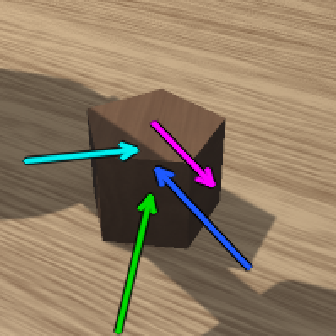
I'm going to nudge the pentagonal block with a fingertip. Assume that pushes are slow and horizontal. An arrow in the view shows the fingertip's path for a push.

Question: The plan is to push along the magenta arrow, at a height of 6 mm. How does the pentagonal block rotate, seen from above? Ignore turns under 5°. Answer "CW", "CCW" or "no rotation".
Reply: CW
